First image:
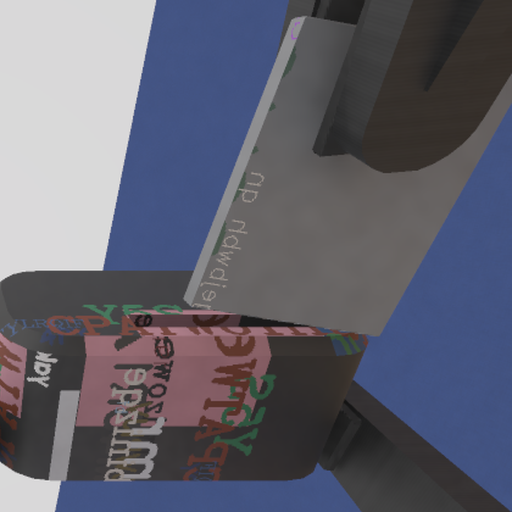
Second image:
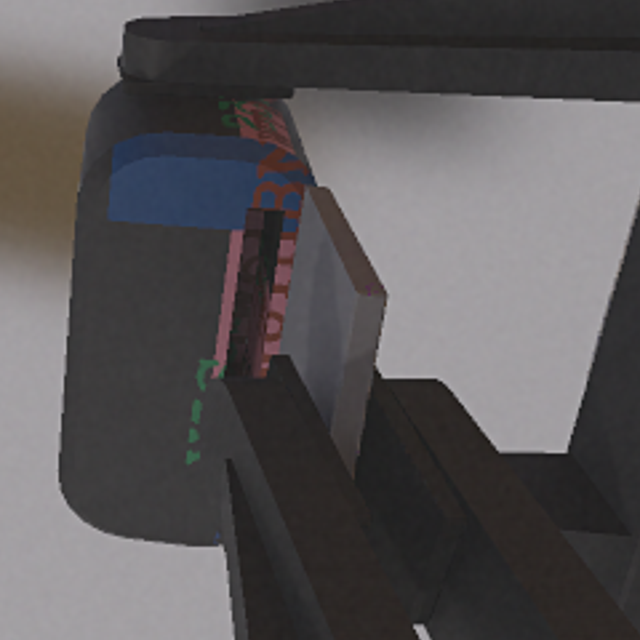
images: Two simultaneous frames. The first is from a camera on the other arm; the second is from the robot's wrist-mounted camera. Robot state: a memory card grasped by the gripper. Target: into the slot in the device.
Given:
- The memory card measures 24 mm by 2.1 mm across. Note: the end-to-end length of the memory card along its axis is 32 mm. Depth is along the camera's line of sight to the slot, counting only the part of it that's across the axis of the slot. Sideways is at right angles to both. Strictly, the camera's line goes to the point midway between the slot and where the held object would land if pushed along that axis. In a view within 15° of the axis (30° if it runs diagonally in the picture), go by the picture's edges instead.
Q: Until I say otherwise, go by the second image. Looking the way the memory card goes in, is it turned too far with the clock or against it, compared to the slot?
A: With it
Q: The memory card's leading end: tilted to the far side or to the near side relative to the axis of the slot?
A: far side
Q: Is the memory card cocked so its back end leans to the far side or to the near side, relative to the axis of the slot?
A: near side
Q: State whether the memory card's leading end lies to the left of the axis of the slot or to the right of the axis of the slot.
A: right
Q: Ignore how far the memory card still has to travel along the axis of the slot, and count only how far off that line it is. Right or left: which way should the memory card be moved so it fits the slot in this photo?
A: left
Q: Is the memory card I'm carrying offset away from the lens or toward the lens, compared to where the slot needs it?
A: It's offset toward the lens.
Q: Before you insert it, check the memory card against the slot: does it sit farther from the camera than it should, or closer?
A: Closer
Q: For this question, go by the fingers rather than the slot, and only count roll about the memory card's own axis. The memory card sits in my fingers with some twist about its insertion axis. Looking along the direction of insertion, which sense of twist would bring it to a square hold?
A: Counterclockwise
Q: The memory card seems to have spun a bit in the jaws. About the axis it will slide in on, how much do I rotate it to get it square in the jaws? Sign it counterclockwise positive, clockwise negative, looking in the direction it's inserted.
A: 3°
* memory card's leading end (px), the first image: [279, 318]
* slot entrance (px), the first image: [227, 320]
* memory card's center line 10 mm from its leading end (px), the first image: [315, 243]
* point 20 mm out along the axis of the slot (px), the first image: [269, 170]
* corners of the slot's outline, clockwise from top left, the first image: [126, 314], [314, 314], [332, 327], [136, 327]
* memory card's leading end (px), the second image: [297, 305]
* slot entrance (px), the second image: [249, 323]
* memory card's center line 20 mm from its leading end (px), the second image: [322, 386]
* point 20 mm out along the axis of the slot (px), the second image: [269, 438]
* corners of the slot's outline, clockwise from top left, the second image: [246, 207], [285, 210], [251, 430], [216, 426]
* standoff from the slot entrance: 2 mm
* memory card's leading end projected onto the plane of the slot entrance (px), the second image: [294, 293]
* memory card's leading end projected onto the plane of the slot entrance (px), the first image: [274, 335]
